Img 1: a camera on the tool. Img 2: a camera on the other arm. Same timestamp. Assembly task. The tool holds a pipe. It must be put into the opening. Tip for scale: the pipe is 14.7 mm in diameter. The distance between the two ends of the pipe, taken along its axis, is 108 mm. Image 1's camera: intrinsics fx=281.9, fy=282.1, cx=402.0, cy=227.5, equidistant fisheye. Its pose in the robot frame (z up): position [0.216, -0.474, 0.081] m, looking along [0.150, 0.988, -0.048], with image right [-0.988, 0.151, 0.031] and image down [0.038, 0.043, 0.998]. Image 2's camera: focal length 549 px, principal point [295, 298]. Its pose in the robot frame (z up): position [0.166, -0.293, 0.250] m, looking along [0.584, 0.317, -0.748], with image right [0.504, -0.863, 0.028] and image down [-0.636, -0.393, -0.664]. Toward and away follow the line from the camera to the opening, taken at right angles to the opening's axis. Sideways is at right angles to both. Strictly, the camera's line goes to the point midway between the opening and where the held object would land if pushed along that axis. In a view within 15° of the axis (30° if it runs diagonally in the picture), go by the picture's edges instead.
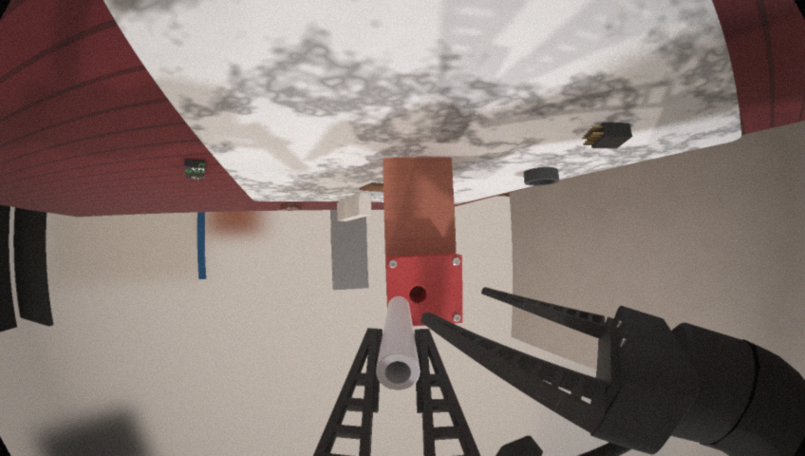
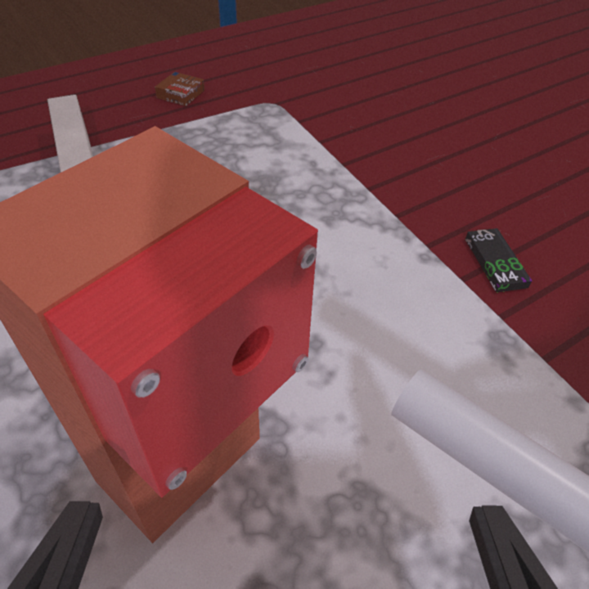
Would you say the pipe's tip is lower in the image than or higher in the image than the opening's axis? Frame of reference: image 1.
lower

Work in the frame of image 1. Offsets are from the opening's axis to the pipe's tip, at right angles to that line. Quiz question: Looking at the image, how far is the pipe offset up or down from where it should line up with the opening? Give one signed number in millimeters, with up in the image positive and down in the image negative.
-1 mm

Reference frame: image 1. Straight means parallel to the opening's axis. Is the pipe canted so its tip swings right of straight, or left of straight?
Right

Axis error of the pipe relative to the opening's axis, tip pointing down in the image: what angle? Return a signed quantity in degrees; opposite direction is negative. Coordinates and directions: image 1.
1
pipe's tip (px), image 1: [398, 306]
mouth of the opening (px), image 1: [418, 294]
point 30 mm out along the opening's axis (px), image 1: [422, 302]
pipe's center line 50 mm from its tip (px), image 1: [398, 326]
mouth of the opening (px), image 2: [253, 350]
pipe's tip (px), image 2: [407, 392]
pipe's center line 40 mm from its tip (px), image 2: [551, 489]
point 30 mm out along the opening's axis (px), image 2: [337, 415]
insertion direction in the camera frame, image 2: [-0.75, -0.51, 0.42]
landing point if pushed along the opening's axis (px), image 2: [295, 314]
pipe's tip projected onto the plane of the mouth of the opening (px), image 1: [397, 295]
